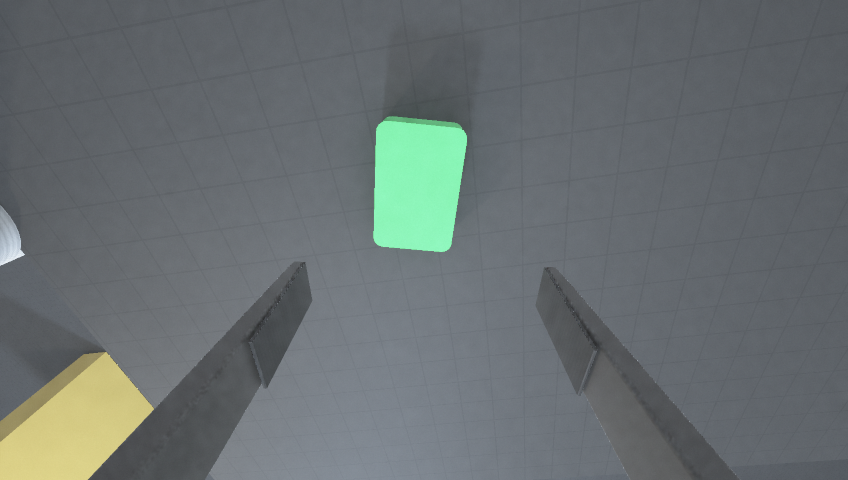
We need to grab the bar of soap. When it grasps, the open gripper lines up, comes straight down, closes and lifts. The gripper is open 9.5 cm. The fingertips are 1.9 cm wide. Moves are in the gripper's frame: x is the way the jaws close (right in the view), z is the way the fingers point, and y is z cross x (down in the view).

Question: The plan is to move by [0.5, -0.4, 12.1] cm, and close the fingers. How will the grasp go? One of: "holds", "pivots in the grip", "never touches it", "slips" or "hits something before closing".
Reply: holds

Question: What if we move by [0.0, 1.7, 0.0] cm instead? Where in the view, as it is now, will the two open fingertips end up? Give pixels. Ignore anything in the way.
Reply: [315, 314] and [532, 318]

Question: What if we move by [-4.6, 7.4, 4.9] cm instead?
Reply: [281, 330] and [425, 333]

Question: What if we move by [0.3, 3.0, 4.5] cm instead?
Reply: [348, 279] and [511, 283]

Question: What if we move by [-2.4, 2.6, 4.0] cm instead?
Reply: [296, 278] and [465, 282]
